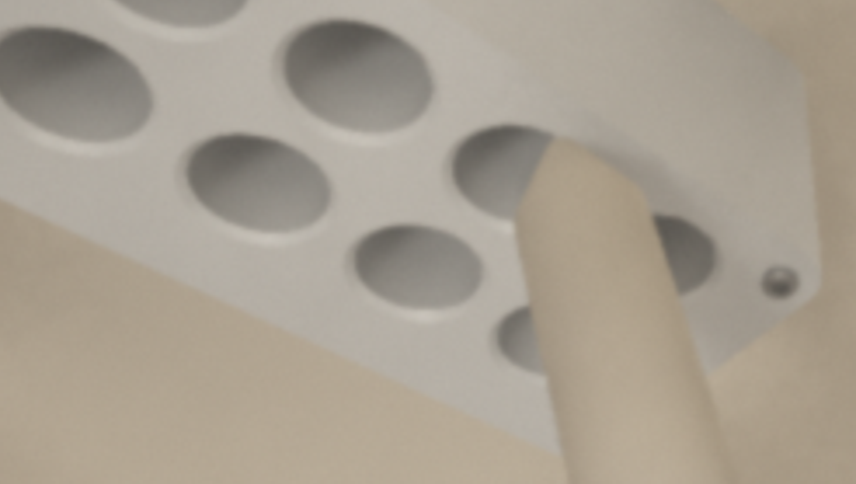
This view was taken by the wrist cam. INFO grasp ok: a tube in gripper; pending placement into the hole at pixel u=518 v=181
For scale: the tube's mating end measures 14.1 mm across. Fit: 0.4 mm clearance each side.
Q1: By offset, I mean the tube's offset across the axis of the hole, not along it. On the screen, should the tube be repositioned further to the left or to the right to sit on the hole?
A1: It should be repositioned further to the left.

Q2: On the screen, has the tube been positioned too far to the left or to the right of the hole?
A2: It has been positioned too far to the right.

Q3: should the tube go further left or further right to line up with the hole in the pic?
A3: further left

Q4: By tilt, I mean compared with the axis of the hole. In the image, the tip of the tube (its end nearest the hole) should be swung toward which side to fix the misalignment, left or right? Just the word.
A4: right

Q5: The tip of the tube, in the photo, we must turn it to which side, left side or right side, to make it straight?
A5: right

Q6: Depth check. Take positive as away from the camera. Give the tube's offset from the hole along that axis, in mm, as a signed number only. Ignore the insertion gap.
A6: -6.2

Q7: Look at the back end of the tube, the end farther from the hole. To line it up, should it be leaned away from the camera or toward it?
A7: Away
